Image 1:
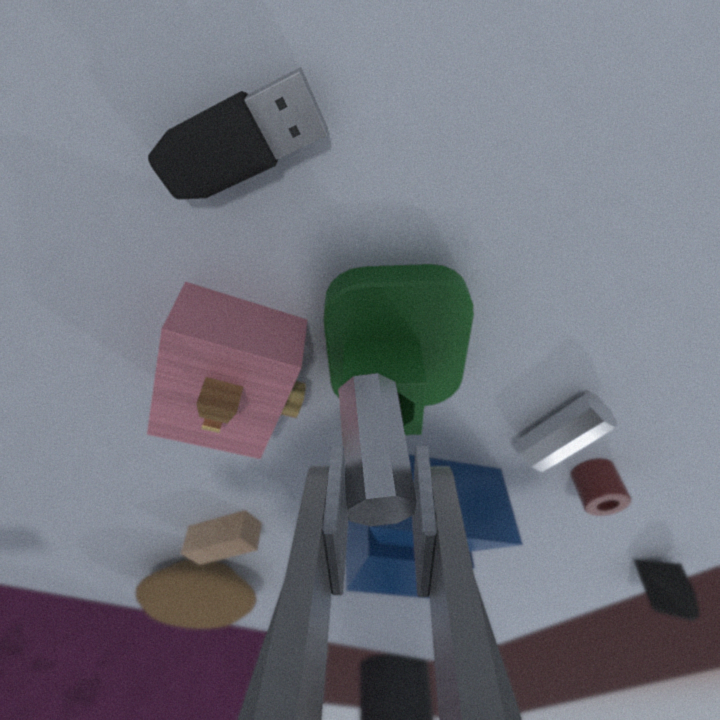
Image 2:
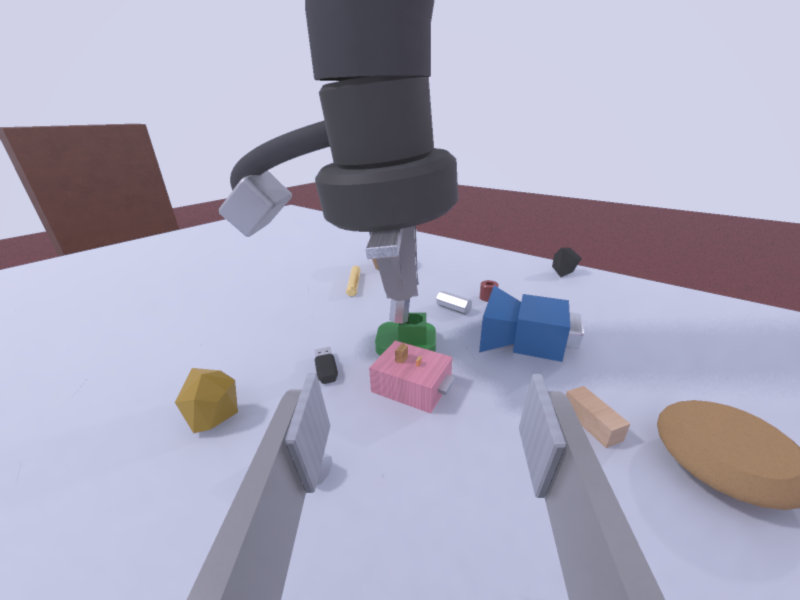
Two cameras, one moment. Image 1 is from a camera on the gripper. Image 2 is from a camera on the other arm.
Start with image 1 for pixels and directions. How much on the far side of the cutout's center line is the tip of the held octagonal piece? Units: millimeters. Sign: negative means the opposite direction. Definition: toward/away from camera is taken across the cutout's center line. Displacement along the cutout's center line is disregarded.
-10.5
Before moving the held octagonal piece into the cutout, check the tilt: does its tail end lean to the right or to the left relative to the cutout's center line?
Right
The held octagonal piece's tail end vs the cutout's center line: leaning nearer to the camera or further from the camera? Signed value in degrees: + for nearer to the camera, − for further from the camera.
-6
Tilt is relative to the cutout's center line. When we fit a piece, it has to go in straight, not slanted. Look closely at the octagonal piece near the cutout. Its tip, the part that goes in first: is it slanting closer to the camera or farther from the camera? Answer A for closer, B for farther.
A
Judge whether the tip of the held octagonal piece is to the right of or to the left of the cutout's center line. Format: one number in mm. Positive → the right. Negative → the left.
-4.0
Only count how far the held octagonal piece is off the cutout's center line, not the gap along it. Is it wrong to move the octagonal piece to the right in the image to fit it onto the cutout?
No
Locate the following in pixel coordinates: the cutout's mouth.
(384, 412)
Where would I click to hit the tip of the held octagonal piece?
(367, 392)
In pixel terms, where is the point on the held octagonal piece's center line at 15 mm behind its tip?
(374, 446)
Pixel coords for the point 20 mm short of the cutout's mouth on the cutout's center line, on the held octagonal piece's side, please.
(389, 479)
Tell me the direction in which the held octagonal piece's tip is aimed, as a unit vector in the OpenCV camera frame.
[-0.09, -0.75, 0.66]
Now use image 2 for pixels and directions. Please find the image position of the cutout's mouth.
(412, 318)
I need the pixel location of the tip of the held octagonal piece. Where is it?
(398, 318)
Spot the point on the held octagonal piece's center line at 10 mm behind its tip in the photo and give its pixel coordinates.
(399, 306)
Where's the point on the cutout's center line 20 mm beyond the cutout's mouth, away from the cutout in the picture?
(412, 295)
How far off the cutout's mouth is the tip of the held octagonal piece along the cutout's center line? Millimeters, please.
2.3 mm
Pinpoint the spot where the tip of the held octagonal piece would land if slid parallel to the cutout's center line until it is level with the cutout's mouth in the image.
(398, 321)
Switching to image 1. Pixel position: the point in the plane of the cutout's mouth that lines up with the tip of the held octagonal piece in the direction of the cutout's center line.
(367, 385)
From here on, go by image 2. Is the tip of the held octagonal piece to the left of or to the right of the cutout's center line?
Left
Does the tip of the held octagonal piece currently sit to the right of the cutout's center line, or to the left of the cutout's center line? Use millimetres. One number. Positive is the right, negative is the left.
-10.6
